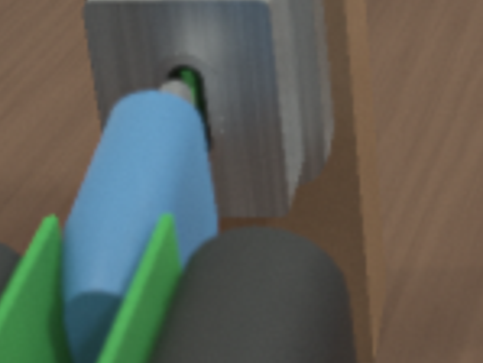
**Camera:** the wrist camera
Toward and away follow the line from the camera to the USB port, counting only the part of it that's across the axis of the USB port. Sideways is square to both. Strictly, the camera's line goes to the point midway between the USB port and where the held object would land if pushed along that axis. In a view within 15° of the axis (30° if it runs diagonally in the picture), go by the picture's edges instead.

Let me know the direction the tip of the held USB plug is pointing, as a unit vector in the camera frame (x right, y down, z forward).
[-0.04, -0.46, 0.88]
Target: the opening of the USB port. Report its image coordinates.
[189, 112]
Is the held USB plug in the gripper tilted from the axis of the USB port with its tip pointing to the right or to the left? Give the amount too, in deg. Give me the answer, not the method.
1 degree left
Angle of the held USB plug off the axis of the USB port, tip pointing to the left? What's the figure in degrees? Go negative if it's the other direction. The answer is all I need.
1
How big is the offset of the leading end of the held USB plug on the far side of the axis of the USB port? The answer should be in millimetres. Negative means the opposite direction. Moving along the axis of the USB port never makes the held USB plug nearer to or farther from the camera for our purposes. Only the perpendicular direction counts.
0
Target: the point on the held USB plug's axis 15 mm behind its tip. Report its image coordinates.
[145, 232]
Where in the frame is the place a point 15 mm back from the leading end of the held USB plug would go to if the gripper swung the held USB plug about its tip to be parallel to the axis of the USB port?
[140, 232]
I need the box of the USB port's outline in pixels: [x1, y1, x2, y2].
[166, 64, 212, 158]
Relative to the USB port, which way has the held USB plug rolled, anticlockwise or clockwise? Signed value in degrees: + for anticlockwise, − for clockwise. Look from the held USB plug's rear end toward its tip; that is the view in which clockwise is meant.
1
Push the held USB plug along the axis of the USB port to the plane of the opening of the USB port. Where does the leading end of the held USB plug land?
[187, 110]
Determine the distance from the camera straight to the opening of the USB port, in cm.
14.4 cm
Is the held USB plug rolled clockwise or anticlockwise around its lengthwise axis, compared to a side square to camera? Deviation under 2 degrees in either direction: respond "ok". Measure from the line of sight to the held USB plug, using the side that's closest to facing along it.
anticlockwise
